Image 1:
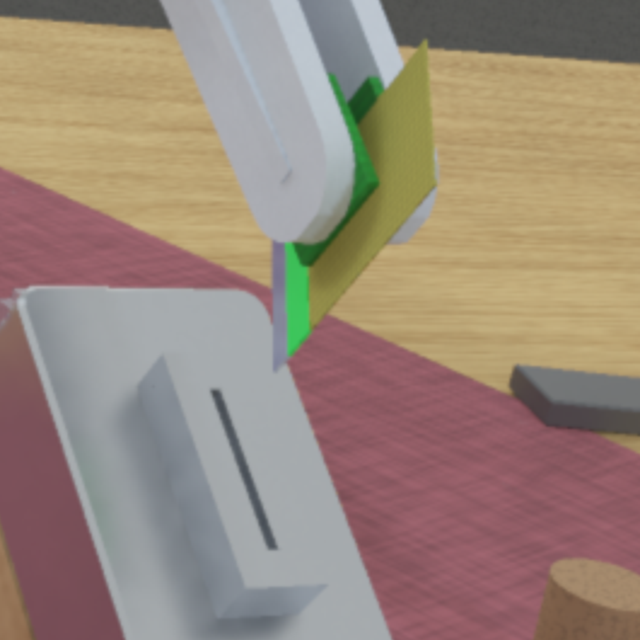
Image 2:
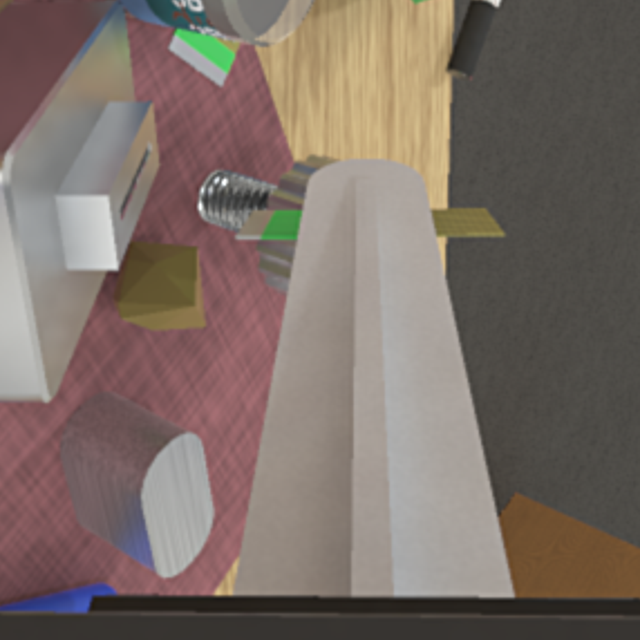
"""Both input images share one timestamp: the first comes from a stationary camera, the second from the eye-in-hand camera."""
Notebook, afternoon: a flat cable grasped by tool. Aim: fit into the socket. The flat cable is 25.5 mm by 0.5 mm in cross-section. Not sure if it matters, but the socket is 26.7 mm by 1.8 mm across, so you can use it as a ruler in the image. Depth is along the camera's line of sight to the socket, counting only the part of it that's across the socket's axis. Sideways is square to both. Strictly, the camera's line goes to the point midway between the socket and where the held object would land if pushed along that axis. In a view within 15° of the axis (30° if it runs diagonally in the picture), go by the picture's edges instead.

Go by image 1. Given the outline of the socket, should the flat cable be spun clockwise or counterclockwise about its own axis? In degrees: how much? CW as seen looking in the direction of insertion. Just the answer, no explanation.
20 degrees counterclockwise
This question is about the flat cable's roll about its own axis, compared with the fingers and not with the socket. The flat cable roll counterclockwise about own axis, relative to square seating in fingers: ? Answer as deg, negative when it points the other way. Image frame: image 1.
-20
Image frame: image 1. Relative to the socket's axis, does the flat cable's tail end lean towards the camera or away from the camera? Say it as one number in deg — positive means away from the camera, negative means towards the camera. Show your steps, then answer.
Tip at [274, 300]
30 mm back along its center line: [383, 167]
If it were straight, that would be at [383, 167]
The difference has a component of 0.2 px away from the camera
At about 4.87 px/mm, that's 0.2 / 4.87 = 0.0 mm
Its tail end leans asin(0.0 / 30) = 0° that way
So: 0
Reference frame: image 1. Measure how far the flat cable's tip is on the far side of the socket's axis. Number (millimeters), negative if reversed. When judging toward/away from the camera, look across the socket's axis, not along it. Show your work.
Image 1: tip at [274, 300], socket at [244, 466]
Image 2: tip at [245, 223], socket at [136, 178]
Let g be the gap along the axis, d the offset away from image 1's camera, and s the offset to the right in image 1
s ≈ -12.0 mm
In image 1 it looks 19.9 mm out along the axis: 0.7 g + 0.71 d + 0.02 s = 19.9
In image 2 it looks 18.0 mm out along the axis: 0.97 g - 0.2 d + 0.09 s = 18.0
Solving: g = 21.2 mm, d = 7.5 mm
So: 7.5
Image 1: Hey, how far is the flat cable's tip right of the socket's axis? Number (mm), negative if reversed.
-12.0
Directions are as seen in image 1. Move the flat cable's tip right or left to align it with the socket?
right
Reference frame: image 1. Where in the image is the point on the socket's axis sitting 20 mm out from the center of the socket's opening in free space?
[312, 389]
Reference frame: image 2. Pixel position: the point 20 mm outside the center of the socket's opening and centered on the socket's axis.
[246, 177]
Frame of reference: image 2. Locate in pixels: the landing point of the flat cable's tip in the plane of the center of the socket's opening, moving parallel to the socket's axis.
[121, 225]
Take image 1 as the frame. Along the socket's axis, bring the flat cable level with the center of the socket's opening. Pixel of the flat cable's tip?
[204, 384]
